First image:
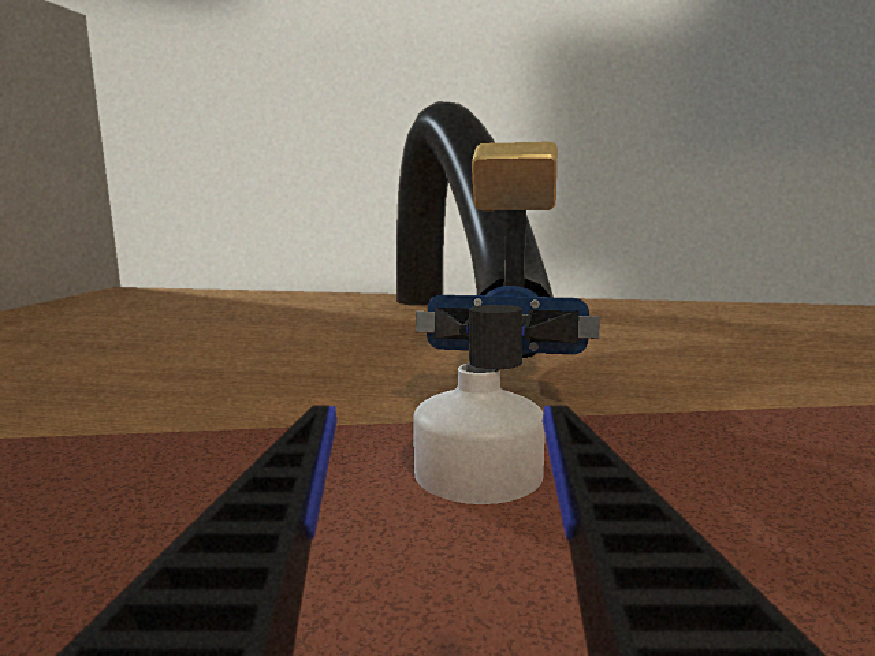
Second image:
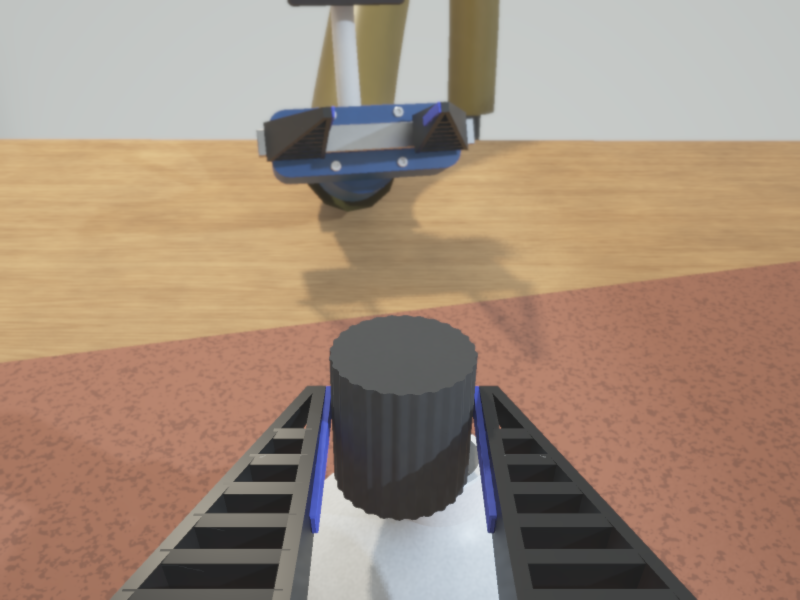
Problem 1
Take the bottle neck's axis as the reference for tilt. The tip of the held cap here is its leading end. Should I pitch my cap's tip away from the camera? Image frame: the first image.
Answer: Yes.

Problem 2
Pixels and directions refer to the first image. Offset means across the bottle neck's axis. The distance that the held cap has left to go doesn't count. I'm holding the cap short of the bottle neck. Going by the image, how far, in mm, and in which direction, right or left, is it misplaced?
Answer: 8.2 mm, right

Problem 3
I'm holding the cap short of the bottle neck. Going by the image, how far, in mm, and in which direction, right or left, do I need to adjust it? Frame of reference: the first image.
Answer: 8.2 mm, left

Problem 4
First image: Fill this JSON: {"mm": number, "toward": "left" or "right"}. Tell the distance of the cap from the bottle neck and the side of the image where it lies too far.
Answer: {"mm": 8.2, "toward": "right"}

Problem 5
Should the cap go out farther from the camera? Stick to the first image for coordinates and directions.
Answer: No

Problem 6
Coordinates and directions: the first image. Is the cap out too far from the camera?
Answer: Yes

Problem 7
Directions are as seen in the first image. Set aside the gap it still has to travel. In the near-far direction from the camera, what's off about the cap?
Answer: It's too far from the camera.
